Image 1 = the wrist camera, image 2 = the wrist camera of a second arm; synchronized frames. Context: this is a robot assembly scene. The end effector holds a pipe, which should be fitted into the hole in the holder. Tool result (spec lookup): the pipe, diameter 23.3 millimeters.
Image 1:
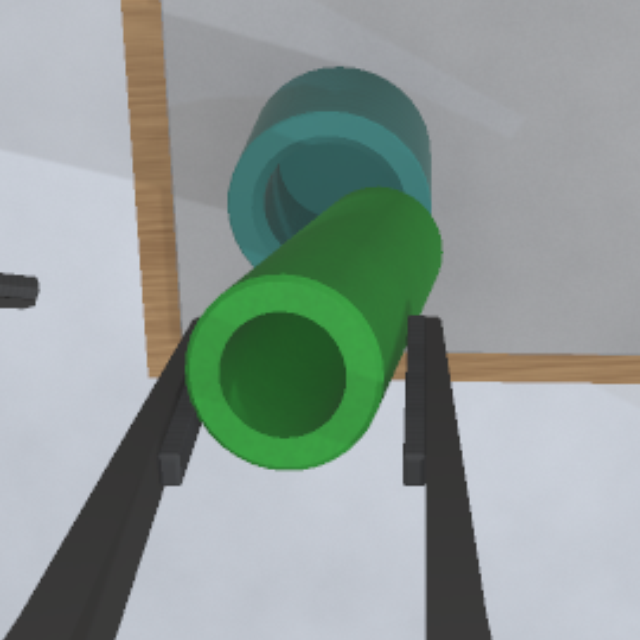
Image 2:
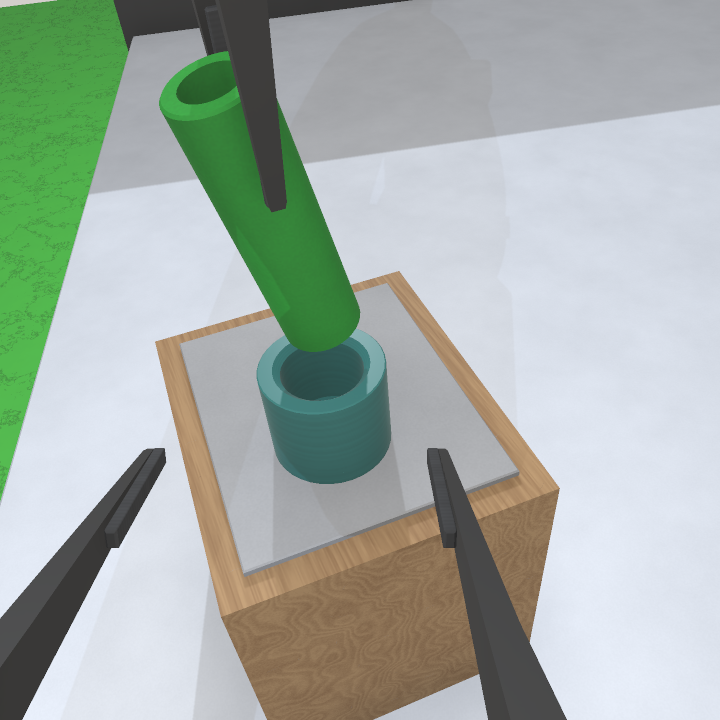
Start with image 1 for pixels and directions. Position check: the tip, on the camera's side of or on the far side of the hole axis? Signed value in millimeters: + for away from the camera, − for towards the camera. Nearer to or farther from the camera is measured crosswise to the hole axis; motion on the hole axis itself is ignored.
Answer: +3

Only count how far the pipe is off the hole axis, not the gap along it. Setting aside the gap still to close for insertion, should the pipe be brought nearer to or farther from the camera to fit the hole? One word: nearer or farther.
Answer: nearer

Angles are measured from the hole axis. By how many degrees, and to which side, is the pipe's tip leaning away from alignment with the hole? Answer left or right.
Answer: 8 degrees, right

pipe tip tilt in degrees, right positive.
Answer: 8

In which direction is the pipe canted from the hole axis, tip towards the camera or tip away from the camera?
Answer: Away

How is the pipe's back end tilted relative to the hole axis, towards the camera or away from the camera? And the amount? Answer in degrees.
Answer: 12° towards

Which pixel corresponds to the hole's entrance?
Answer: [329, 209]

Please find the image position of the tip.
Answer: [378, 250]

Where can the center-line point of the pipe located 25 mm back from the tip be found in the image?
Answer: [356, 278]

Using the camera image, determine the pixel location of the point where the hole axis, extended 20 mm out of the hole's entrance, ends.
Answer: [320, 253]

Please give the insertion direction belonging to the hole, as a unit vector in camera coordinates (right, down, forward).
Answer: [0.00, -0.34, 0.94]

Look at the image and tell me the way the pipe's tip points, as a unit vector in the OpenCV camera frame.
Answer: [0.10, -0.11, 0.99]

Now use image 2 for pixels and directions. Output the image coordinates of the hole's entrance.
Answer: [321, 365]

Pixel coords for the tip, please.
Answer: [322, 319]

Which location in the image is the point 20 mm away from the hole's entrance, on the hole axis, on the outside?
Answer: [312, 312]

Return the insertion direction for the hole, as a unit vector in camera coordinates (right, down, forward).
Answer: [0.08, 0.73, 0.68]

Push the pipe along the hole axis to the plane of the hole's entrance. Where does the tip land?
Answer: [325, 341]

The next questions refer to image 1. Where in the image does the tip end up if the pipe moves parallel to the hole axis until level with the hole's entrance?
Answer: [380, 232]

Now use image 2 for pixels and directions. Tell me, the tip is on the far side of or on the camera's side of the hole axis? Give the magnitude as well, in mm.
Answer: 10 mm to the far side

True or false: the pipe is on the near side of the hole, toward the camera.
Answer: False
